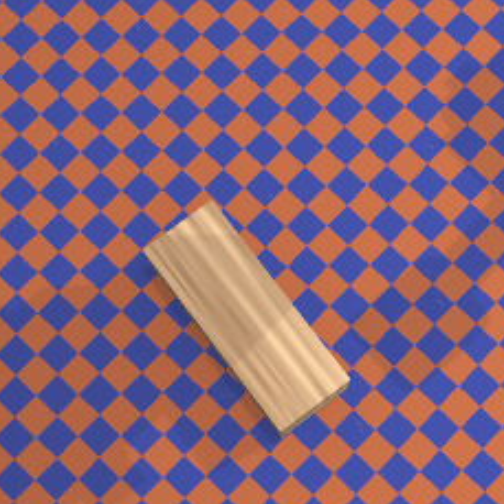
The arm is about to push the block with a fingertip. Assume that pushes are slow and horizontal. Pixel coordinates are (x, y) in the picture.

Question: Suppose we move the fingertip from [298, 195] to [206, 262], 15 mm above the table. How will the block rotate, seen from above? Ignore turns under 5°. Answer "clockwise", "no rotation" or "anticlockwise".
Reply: anticlockwise
